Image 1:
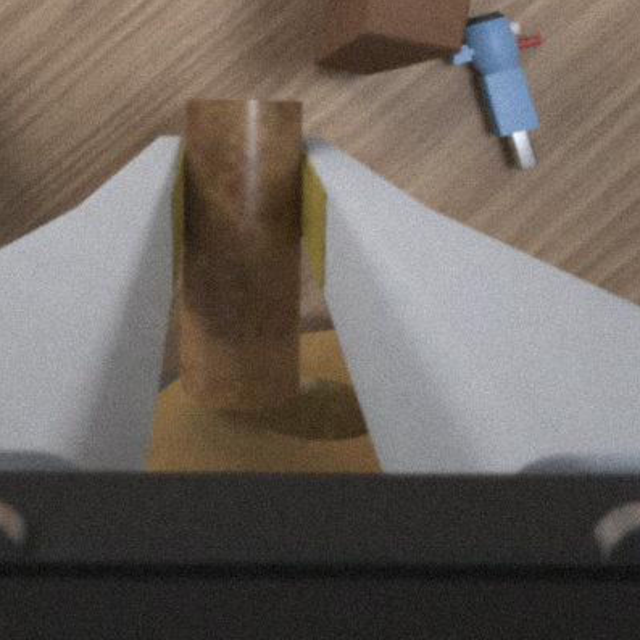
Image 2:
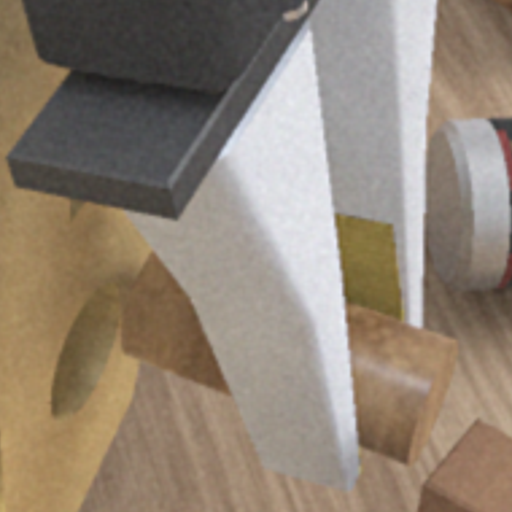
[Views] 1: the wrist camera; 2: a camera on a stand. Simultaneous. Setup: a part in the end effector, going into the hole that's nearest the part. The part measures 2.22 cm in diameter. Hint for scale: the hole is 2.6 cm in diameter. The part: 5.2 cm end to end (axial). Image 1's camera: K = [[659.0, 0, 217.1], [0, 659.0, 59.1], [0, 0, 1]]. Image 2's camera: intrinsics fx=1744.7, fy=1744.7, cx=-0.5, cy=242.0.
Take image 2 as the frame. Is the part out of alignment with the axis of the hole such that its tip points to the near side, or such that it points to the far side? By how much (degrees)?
0°

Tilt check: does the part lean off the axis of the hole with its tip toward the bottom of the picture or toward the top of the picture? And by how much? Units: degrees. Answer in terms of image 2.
0°

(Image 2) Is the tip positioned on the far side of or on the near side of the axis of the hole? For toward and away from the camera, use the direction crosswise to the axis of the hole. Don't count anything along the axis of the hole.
far side

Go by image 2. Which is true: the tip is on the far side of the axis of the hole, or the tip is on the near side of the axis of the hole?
far side

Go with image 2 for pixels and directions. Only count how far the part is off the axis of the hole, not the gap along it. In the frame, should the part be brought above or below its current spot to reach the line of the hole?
Below

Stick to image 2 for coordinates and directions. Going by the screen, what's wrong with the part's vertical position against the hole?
It's high

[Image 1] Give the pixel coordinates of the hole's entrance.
[313, 405]

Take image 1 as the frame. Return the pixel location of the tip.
[240, 382]

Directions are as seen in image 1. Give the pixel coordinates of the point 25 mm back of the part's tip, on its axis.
[241, 245]

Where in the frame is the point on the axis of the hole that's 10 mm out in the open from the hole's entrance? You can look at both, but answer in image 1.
[314, 351]

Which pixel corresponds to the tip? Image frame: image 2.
[149, 297]

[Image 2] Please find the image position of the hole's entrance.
[86, 352]

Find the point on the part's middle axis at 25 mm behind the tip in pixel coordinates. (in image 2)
[280, 346]

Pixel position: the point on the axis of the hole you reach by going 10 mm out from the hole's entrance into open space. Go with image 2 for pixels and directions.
[137, 373]

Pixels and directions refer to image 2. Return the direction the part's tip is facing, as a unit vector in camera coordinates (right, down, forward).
[-0.87, -0.33, 0.38]

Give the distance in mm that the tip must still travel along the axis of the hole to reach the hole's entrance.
5.2 mm

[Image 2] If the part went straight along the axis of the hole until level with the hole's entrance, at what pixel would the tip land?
[123, 287]

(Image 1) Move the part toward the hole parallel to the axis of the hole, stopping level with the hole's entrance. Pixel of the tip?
[239, 411]

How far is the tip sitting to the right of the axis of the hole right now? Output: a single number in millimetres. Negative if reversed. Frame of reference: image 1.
-13.8

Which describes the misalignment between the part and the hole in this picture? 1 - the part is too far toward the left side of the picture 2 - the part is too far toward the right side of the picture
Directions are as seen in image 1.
1
